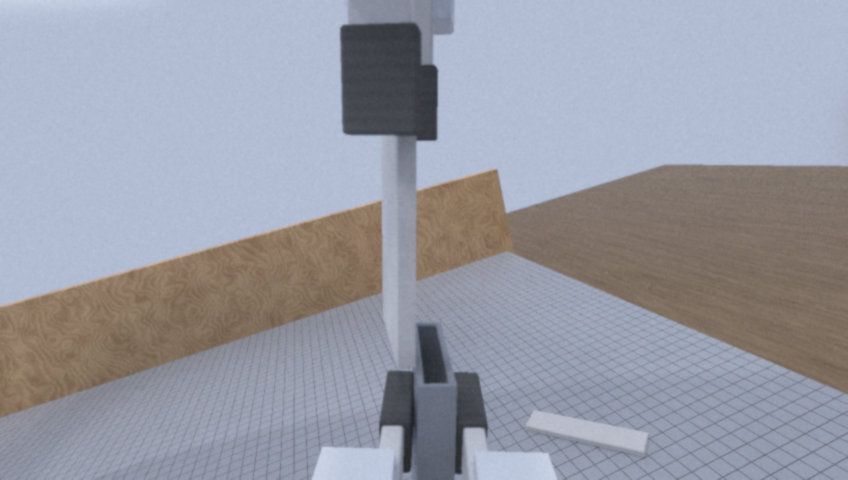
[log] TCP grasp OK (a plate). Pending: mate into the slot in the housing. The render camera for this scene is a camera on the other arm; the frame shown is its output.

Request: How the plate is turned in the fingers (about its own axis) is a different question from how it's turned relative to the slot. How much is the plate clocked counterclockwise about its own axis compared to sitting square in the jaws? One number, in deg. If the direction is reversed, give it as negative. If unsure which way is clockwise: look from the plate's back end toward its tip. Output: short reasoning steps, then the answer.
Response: Across its tip, its midline runs from (389, 340) to (404, 338)
Square in the fingers, that would run from (389, 339) to (404, 340)
So it's rolled about 18° counterclockwise
=> 18
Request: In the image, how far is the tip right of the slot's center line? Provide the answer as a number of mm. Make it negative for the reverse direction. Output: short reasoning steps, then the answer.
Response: Tip at (397, 339), slot at (431, 349)
Gap along the axis ≈ 2.0 mm
Pushed straight in, it lands at (397, 346)
Its miss has a component of 34.0 px left
Scale that way ≈ 3.56 px/mm
Offset = 34.0 / 3.56 = 9.6 mm
=> -9.6
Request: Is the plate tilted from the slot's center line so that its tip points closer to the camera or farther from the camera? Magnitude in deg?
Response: 0°
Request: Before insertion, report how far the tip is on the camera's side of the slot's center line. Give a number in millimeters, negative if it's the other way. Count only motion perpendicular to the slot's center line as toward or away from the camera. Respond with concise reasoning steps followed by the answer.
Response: Tip at (397, 339), slot at (431, 349)
Gap along the axis ≈ 2.0 mm
Pushed straight in, it lands at (397, 346)
Its miss has a component of 3.1 px farther from the camera
Scale that way ≈ 1.58 px/mm
Offset = 3.1 / 1.58 = 2.0 mm
=> -2.0
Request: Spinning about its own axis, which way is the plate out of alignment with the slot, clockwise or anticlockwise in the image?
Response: It's out anticlockwise.
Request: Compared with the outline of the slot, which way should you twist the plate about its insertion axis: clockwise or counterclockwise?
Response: Twist it clockwise.
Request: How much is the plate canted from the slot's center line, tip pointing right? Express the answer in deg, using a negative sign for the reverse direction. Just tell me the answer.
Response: 0
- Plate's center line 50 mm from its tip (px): (396, 159)
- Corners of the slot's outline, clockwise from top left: (417, 324), (435, 324), (448, 382), (424, 382)
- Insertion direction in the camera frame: [-0.01, 0.98, 0.18]
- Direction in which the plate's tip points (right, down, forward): [-0.01, 0.98, 0.18]
